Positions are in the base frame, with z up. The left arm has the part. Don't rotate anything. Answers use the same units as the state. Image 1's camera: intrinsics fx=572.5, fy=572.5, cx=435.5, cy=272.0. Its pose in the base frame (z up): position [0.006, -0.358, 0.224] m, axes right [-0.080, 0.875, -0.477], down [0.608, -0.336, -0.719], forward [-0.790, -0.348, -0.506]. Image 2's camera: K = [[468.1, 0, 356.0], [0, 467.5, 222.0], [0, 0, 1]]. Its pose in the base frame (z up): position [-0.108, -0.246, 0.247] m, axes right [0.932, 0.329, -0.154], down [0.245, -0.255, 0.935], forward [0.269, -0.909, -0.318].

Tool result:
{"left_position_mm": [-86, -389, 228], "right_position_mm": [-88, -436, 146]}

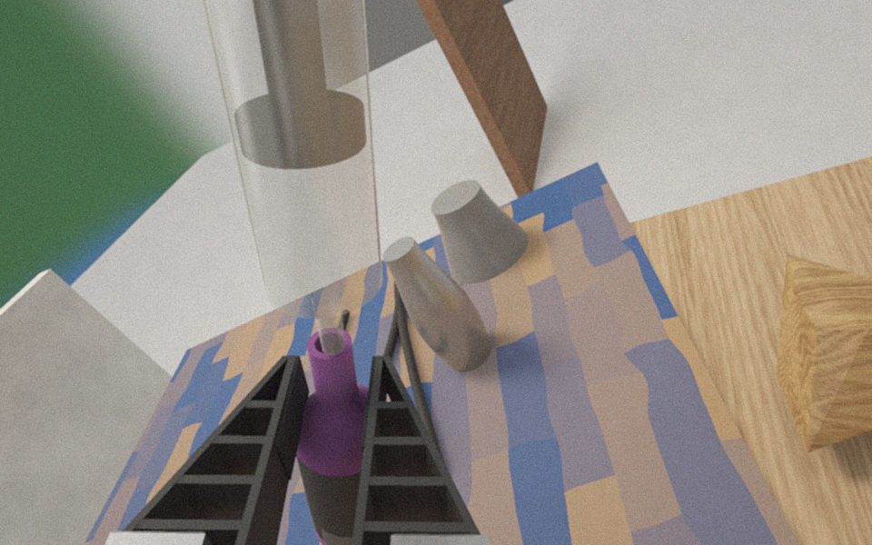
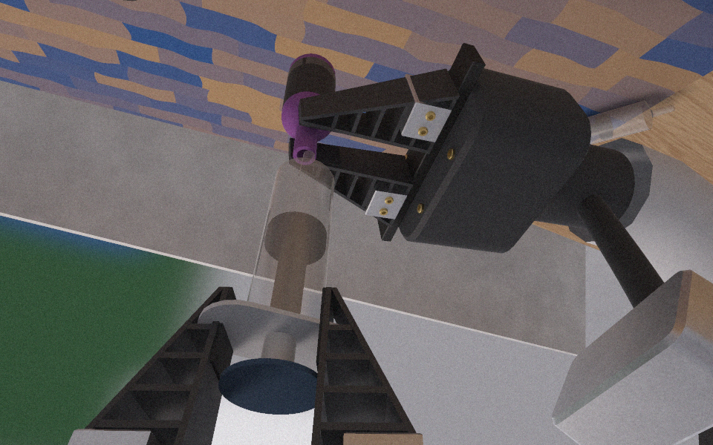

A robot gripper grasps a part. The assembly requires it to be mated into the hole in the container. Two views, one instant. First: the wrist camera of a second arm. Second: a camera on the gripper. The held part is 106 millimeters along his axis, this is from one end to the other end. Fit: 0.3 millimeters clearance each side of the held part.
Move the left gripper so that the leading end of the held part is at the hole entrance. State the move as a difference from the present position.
[-2, -1, 0]
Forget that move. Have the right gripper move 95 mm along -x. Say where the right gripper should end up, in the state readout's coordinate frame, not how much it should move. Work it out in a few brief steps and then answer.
Now at [-88, -436, 146]
Move by [-95, 0, 0]
x: -88 - 95 = -183
y: -436 + 0 = -436
z: 146 + 0 = 146
Final answer: [-183, -436, 146]
